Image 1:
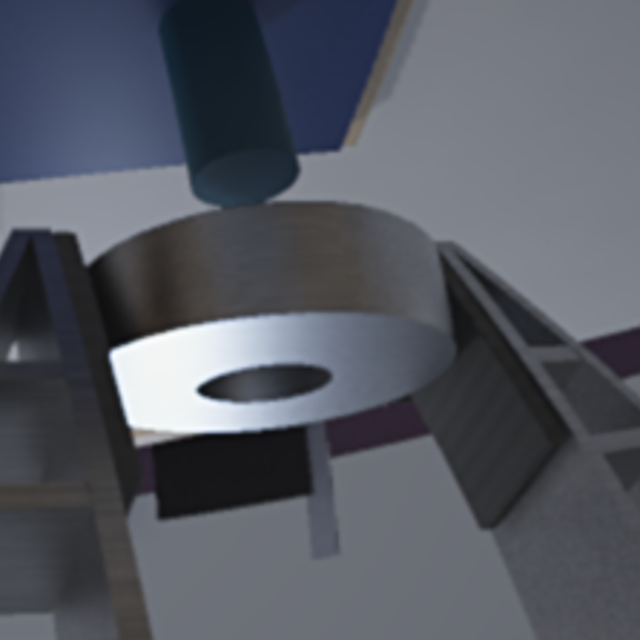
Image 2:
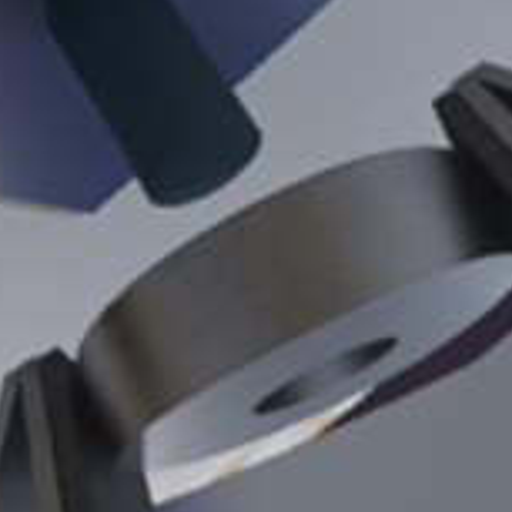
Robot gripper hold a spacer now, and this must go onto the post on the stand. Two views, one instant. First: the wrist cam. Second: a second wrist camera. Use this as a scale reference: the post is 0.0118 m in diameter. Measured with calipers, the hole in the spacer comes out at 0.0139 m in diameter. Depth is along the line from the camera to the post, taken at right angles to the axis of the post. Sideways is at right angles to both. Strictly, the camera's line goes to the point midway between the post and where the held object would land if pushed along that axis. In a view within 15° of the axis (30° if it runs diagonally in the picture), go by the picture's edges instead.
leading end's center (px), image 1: (254, 291)
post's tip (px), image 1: (246, 180)
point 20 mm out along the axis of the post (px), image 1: (280, 369)
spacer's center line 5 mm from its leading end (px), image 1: (259, 339)
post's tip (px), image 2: (205, 167)
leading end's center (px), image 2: (278, 276)
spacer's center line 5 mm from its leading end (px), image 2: (303, 327)
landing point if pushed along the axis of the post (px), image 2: (220, 176)
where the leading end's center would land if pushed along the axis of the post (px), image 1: (236, 197)
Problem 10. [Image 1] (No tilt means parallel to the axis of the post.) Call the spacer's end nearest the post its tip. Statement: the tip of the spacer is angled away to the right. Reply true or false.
true
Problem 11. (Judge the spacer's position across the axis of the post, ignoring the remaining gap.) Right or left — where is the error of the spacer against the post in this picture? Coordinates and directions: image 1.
Left
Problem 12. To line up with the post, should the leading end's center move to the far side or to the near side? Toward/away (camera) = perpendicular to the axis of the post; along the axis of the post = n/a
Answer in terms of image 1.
near side
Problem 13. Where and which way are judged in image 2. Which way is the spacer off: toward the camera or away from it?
Away from the camera, 3.5 mm.
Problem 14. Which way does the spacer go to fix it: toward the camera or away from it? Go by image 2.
Toward the camera, 3.5 mm.
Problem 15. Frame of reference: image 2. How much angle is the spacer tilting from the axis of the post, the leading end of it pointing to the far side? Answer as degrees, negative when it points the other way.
-1
